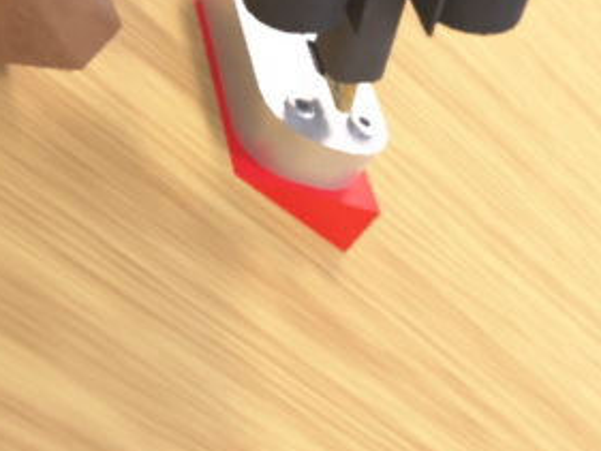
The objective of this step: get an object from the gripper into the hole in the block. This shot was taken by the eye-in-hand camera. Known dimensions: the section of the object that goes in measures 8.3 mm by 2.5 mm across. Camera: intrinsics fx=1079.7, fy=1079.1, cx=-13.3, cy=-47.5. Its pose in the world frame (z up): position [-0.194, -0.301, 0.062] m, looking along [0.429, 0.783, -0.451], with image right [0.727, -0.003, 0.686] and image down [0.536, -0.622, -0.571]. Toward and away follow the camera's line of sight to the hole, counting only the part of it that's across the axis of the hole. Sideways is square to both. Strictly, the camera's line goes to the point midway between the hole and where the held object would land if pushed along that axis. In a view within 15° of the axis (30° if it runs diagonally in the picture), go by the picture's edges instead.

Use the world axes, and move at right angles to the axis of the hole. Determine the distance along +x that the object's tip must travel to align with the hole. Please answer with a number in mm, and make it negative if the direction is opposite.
0.4
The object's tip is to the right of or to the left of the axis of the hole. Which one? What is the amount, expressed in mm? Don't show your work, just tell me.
right, 5.4 mm
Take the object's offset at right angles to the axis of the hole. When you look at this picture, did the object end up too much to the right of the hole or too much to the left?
right
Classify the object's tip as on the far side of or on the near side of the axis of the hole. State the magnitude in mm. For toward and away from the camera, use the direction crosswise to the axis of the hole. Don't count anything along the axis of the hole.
near side, 7.6 mm
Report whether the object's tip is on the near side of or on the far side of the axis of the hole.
near side
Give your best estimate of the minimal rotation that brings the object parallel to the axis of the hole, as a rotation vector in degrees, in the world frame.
[1, 21, 0]
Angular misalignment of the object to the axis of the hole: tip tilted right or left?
right
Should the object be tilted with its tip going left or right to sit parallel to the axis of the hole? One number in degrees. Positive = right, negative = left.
-16.8
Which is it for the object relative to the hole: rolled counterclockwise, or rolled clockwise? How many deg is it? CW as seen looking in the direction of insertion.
clockwise, 0.3 deg
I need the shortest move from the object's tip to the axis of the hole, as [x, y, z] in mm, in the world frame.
[0.4, 9.3, 0.2]
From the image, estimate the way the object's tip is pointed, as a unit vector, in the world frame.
[0.69, -0.01, -0.73]
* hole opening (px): [317, 58]
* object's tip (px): [337, 94]
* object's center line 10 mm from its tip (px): [352, 43]
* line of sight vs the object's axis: 47.5 deg
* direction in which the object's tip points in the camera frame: [0.00, 0.79, 0.61]
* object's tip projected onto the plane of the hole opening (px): [330, 103]
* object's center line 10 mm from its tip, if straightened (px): [377, 47]
